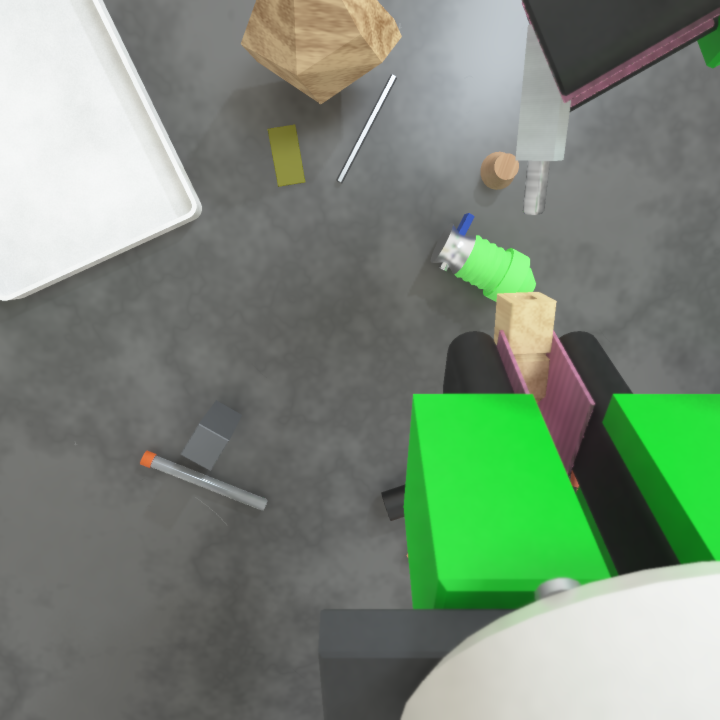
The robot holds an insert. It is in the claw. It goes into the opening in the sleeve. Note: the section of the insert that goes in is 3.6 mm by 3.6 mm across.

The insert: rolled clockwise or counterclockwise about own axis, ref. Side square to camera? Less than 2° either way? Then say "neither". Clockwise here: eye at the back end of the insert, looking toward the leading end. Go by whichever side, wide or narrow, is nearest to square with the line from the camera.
Clockwise
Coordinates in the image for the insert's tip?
(533, 213)
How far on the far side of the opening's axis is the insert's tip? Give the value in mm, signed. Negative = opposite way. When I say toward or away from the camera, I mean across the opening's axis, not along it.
0
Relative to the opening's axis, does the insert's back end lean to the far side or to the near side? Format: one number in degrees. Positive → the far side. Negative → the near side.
-3.8
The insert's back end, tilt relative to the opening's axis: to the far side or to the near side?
Near side
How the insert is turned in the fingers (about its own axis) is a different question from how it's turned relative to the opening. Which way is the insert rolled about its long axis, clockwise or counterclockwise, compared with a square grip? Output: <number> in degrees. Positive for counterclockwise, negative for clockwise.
-24.4
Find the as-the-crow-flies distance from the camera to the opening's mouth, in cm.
12.5 cm
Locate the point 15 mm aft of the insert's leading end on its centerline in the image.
(541, 136)
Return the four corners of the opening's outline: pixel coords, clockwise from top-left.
(513, 295), (531, 295), (538, 299), (520, 299)
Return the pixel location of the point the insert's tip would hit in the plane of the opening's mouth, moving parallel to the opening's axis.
(525, 297)
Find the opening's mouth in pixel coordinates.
(525, 297)
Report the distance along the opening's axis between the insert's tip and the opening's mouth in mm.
18 mm
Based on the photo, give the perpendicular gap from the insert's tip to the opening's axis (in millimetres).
0
